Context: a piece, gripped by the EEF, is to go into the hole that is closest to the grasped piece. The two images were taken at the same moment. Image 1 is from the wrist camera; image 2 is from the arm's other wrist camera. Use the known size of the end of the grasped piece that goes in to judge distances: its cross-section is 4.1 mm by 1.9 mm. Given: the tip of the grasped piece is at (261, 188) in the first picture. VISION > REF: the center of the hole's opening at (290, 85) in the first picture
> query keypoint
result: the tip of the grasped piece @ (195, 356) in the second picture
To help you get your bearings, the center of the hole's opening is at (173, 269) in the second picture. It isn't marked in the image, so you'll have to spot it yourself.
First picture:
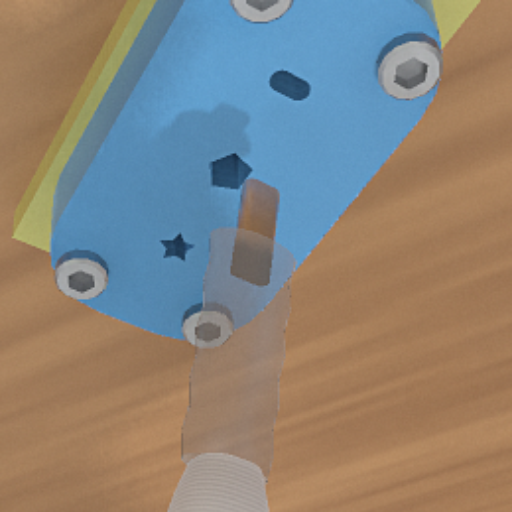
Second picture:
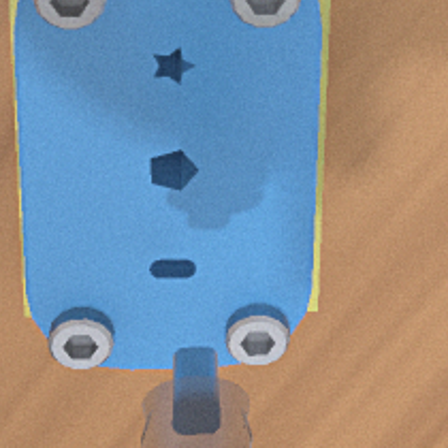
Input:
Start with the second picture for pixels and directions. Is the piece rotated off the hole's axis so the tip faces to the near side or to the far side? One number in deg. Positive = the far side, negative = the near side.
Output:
15
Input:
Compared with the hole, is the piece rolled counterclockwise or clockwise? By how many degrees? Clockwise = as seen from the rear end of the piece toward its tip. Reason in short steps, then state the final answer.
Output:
Across its tip, its midline runs from (173, 356) to (217, 355)
Matched to the hole, that would run from (173, 356) to (217, 355)
So it's rolled about 0°
Answer: 0°
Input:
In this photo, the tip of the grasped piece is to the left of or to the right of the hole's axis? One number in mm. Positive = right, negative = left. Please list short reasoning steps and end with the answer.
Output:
Tip at (195, 356), hole at (173, 269)
Gap along the axis ≈ 14.3 mm
Pushed straight in, it lands at (196, 243)
Its miss has a component of 22.8 px right
Scale that way ≈ 10.08 px/mm
Offset = 22.8 / 10.08 = 2.3 mm
Answer: 2.3
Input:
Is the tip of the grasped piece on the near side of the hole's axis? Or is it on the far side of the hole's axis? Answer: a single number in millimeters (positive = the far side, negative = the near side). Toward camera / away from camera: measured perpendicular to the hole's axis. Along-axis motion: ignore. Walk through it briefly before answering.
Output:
The second picture: tip at (195, 356), hole at (173, 269)
The first picture: tip at (261, 188), hole at (290, 85)
Let g be the gap along the axis, d the offset away from the second picture's camera, and s the offset to the right in the second picture
s ≈ 2.3 mm
In the second picture it looks 7.4 mm out along the axis: 0.68 g + 0.73 d - 0.01 s = 7.4
In the first picture it looks 8.9 mm out along the axis: 0.56 g - 0.64 d - 0.53 s = 8.9
Solving: g = 14.4 mm, d = -3.2 mm
Answer: -3.2
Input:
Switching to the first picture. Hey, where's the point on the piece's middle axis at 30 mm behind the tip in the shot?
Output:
(225, 460)
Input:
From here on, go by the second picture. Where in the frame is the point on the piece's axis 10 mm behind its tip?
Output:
(196, 422)
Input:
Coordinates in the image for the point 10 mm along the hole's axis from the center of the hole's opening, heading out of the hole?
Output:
(170, 346)
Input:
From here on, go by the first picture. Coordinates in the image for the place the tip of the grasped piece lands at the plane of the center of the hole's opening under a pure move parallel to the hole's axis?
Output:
(255, 100)
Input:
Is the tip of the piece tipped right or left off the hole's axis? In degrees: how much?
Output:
Right, 10°
